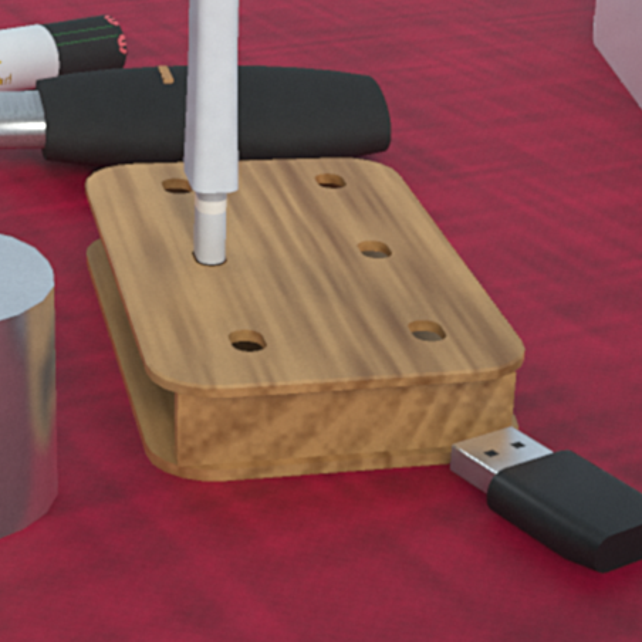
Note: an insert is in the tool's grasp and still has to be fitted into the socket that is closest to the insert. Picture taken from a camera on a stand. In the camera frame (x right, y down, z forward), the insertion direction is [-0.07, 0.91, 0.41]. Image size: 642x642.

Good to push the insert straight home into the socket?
Yes. It's lined up and straight, so slide it straight in.
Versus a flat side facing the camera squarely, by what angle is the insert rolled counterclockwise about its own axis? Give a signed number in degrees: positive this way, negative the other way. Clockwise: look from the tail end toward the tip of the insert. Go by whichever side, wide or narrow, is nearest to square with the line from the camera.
10
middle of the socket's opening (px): (209, 256)
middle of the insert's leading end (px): (209, 255)
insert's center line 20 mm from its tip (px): (211, 144)
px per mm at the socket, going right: 5.9
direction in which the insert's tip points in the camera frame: [-0.07, 0.91, 0.41]
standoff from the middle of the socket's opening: 0 mm
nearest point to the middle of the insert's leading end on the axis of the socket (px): (209, 255)
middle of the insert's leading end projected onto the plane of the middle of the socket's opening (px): (209, 256)
